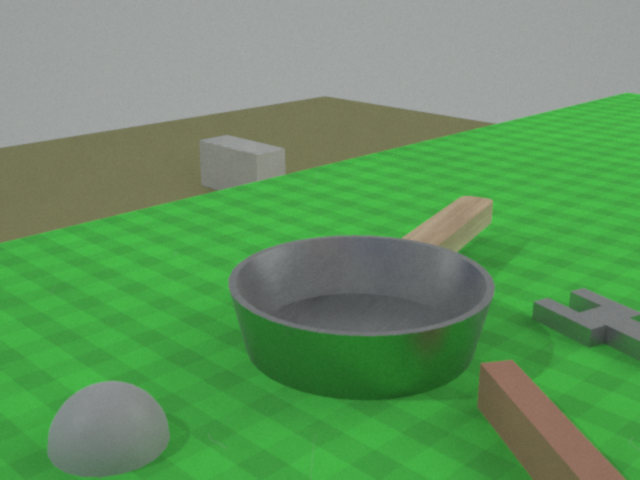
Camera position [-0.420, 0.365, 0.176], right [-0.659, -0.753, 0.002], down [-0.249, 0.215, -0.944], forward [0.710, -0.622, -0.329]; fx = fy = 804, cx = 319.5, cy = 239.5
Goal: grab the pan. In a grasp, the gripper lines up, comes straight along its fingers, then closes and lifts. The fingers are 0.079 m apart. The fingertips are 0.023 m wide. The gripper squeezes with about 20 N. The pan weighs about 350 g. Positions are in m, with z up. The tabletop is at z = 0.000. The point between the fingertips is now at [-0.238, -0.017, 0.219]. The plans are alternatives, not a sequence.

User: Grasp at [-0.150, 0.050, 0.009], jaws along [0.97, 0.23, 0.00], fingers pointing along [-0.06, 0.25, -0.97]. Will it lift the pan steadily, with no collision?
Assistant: Yes

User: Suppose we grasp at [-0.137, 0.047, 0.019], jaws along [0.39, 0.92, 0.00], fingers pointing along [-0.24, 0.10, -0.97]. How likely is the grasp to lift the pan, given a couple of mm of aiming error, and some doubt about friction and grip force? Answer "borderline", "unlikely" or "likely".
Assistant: unlikely

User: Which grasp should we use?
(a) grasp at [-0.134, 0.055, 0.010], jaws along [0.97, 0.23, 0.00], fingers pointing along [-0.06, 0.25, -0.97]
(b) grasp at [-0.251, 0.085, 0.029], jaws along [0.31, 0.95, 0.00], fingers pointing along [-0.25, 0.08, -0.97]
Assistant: (a)

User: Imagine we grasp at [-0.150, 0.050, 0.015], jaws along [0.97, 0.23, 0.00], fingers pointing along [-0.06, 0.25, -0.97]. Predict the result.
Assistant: It's held firmly, and lifts cleanly.
